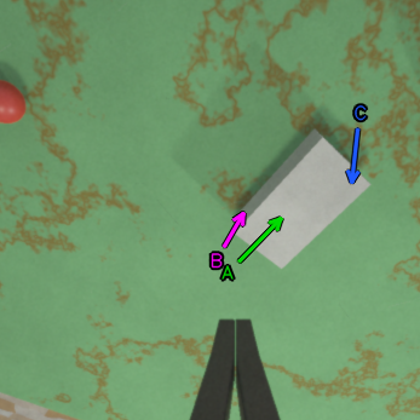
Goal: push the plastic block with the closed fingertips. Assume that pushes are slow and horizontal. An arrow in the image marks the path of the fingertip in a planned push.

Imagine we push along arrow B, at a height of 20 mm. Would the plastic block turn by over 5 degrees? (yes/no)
yes
